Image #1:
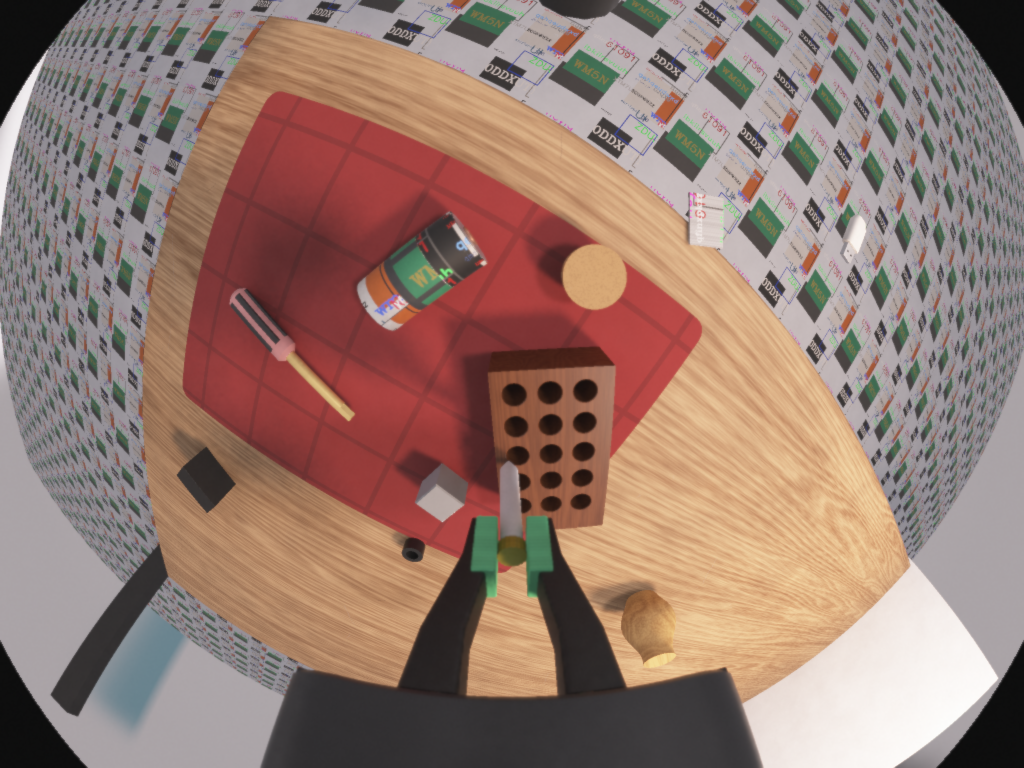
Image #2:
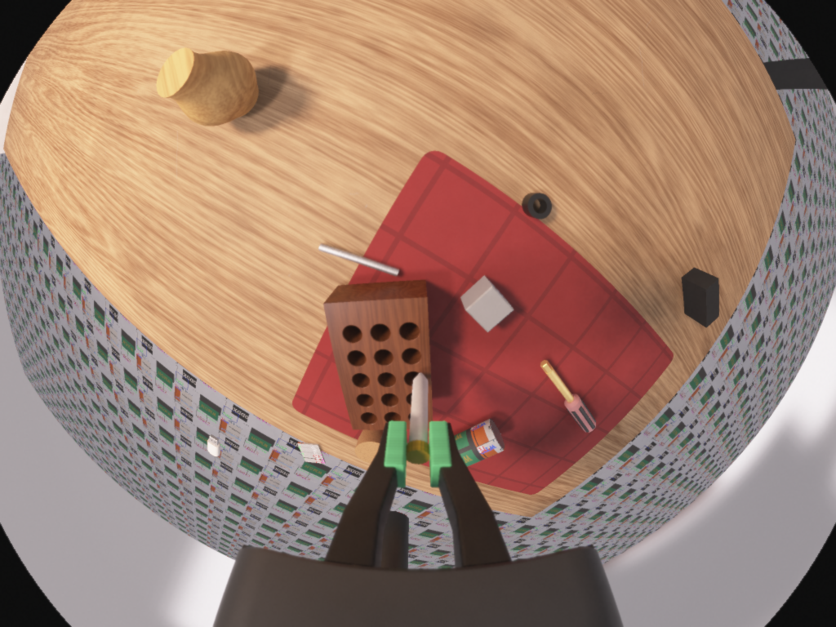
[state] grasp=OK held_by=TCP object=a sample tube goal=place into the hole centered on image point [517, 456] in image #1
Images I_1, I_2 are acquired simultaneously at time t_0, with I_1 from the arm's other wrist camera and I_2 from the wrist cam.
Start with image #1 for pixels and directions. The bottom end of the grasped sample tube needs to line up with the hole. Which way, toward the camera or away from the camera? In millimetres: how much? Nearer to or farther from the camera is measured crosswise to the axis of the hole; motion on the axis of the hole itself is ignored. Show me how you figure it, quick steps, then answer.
Image #1: tip at [508, 462], hole at [517, 456]
Image #2: tip at [420, 374], hole at [413, 379]
Let g be the gap along the axis, d the offset away from image #1's camera, and s the offset to the right in image #1
s ≈ -5.0 mm
In image #1 it looks 3.6 mm out along the axis: 0.54 g + 0.84 d + 0.02 s = 3.6
In image #2 it looks -3.5 mm out along the axis: 0.59 g - 0.81 d + 0.03 s = -3.5
Solving: g = 0.2 mm, d = 4.3 mm
Answer: Toward, 4.3 mm
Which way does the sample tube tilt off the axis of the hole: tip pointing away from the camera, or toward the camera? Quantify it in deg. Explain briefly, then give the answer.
Tip at [508, 462]
50 mm back along its center line: [511, 525]
If it were straight, that would be at [507, 526]
The difference has a component of 1.6 px toward the camera
At about 1.63 px/mm, that's 1.6 / 1.63 = 1.0 mm
Its rear end leans asin(1.0 / 50) = 1° that way, so its tip points away from the camera
Answer: Away, 1 deg
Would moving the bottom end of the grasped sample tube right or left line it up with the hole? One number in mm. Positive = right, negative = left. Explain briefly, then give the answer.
Tip at [508, 462], hole at [517, 456]
Gap along the axis ≈ 0.2 mm
Pushed straight in, it lands at [508, 462]
Its miss has a component of 9.2 px left
Scale that way ≈ 1.84 px/mm
Offset = 9.2 / 1.84 = 5.0 mm
Answer: 5.0
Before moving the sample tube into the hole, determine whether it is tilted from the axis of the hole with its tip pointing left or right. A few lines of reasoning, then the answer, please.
Tip at [508, 462]
50 mm back along its center line: [511, 525]
If it were straight, that would be at [507, 526]
The difference has a component of 3.4 px right
At about 2.34 px/mm, that's 3.4 / 2.34 = 1.5 mm
Its rear end leans asin(1.5 / 50) = 2° that way, so its tip points left
Answer: Left
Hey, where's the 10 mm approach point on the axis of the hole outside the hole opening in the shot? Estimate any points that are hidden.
[517, 466]
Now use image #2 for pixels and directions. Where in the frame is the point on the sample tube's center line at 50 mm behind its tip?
[418, 429]
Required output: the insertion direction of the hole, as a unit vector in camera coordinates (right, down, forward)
[0.00, -0.40, 0.92]
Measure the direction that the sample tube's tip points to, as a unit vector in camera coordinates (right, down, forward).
[0.03, -0.41, 0.91]
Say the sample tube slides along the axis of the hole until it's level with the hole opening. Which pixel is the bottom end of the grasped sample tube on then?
[420, 374]
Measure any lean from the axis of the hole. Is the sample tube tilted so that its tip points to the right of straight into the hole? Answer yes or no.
yes
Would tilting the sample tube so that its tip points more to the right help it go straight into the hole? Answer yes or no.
no
